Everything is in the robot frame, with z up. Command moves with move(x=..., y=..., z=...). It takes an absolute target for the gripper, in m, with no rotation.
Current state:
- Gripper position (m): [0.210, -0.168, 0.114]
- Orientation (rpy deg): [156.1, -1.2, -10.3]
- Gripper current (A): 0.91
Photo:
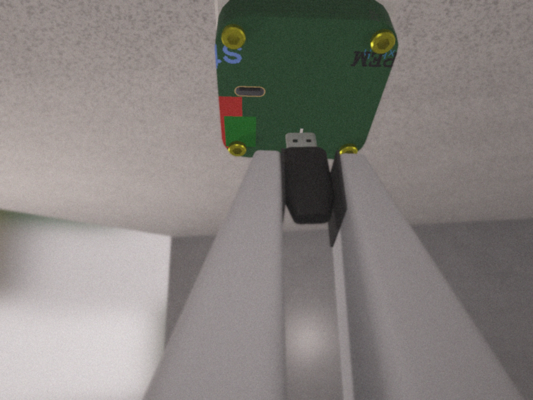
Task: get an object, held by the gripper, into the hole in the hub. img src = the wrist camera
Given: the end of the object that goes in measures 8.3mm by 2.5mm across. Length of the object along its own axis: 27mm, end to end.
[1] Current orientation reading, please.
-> [156.1, -1.2, -10.3]
